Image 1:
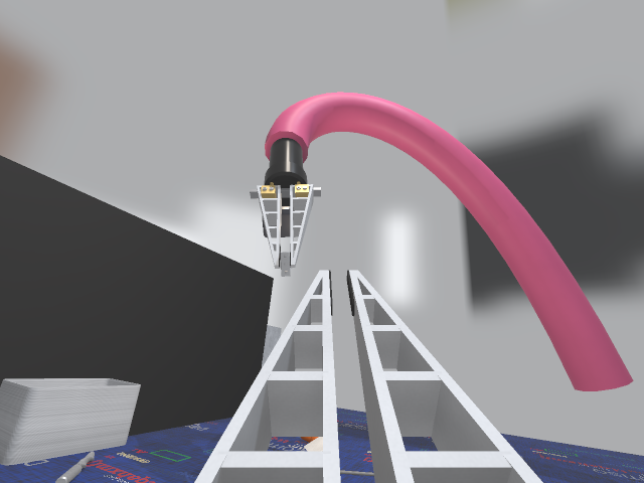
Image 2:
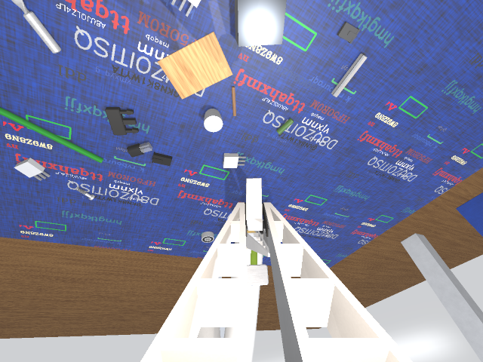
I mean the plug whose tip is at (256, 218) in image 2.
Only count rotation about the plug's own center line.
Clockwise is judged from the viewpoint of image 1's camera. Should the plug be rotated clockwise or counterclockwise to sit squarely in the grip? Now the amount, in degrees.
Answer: 1 deg clockwise
